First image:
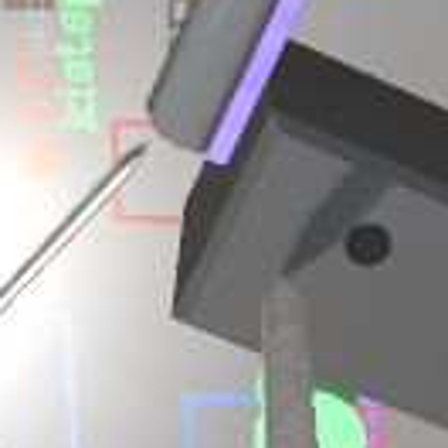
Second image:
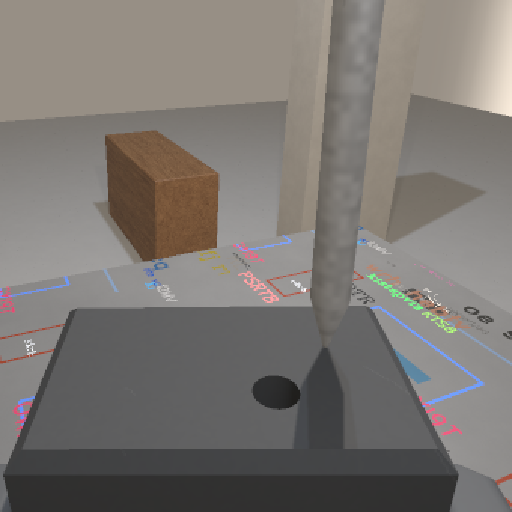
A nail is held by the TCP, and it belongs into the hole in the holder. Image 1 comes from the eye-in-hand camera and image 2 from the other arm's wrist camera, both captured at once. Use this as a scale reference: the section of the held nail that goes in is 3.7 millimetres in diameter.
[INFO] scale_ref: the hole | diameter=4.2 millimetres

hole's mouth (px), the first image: [368, 244]
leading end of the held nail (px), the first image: [281, 278]
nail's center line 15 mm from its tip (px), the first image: [286, 364]
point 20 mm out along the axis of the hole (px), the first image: [394, 359]
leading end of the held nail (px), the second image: [325, 346]
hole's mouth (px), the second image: [276, 391]
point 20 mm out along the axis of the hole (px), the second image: [287, 179]
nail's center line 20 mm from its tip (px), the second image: [344, 151]
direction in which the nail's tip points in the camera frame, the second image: [0.02, 0.92, 0.40]
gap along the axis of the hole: 0 mm
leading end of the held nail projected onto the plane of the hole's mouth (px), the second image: [325, 347]
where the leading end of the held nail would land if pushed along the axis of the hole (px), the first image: [281, 277]
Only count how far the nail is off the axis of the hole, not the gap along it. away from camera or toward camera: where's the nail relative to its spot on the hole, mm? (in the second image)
away from camera, 7 mm
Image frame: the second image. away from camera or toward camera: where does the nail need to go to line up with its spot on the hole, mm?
toward camera, 7 mm
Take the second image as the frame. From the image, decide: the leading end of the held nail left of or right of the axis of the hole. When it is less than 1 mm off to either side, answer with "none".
right
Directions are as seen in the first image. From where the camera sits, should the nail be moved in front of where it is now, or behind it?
in front
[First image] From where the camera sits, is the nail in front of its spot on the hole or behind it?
behind
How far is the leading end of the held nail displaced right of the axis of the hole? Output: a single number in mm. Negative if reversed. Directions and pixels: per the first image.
-8
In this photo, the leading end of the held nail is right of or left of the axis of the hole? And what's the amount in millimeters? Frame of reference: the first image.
8 mm left
